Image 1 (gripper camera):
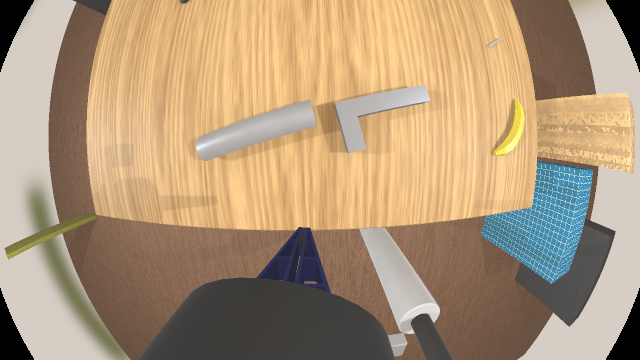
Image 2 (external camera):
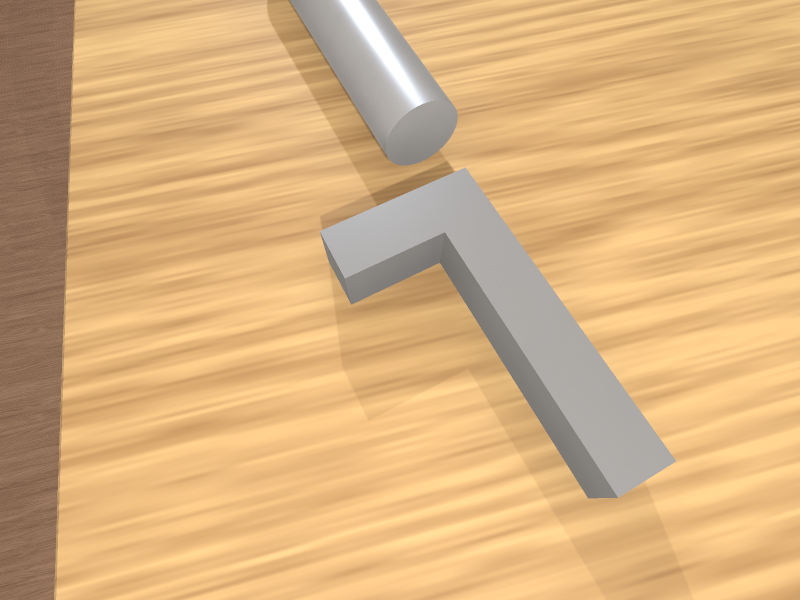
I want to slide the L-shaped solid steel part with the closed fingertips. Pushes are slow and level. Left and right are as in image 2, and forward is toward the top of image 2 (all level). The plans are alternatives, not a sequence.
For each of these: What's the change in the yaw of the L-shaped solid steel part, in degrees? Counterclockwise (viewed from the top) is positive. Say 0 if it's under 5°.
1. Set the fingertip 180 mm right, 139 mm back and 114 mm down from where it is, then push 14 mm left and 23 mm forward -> 0
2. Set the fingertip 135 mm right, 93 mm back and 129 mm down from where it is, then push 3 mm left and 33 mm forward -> 11
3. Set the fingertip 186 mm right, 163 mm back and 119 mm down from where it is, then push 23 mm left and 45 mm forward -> 0
